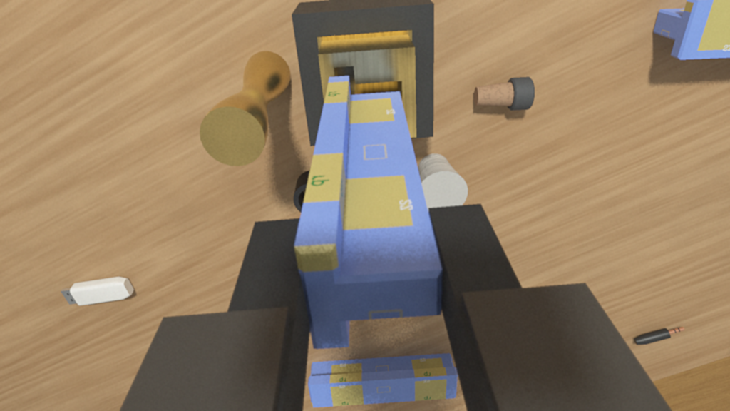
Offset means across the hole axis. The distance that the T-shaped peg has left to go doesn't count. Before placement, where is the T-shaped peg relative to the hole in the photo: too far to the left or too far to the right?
It's too far to the left.
